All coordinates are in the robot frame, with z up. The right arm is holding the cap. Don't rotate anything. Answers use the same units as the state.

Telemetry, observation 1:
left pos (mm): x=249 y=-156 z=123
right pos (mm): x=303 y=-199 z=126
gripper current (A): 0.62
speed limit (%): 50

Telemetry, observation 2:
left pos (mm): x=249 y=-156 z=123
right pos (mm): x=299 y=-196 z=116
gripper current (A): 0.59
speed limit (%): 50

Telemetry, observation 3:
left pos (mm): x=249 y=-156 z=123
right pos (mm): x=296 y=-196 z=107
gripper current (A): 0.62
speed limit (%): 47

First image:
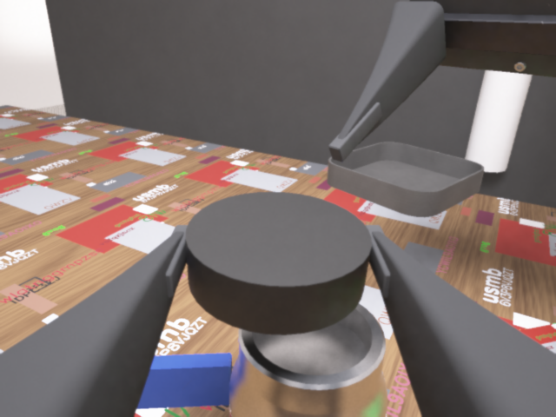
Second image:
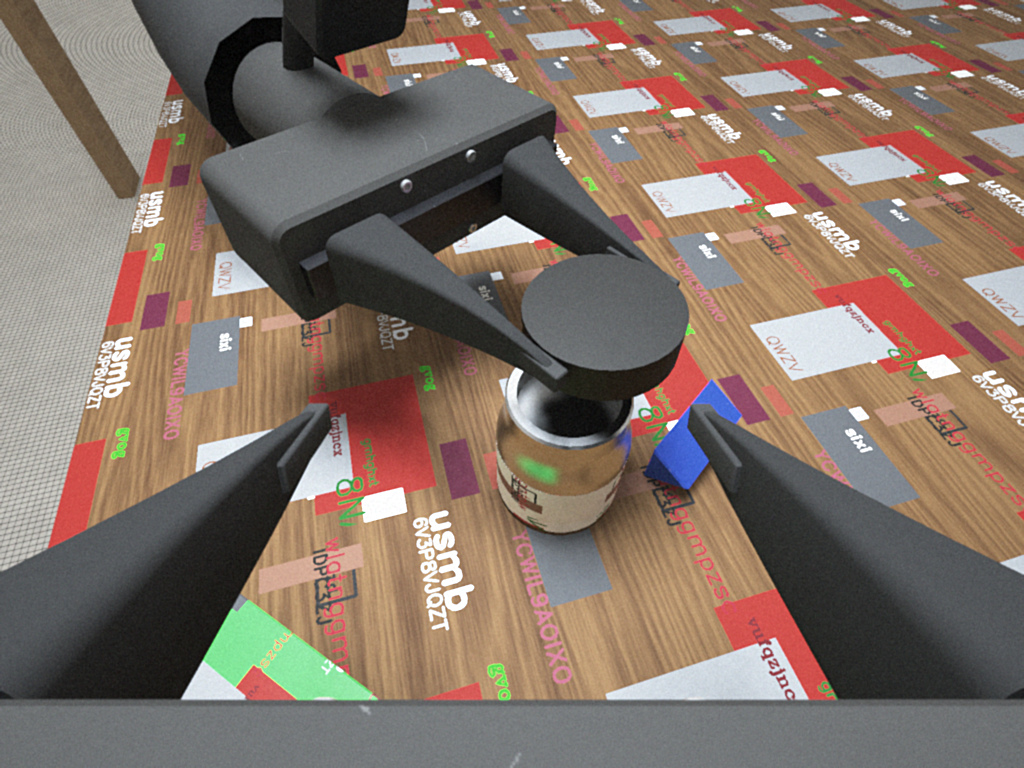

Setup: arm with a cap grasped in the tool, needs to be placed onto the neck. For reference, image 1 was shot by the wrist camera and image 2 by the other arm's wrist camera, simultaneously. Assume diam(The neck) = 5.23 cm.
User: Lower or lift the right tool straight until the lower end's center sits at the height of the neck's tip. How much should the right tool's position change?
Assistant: x=0 y=0 z=-23
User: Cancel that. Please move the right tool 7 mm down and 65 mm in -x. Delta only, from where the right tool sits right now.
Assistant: x=-65 y=0 z=-7
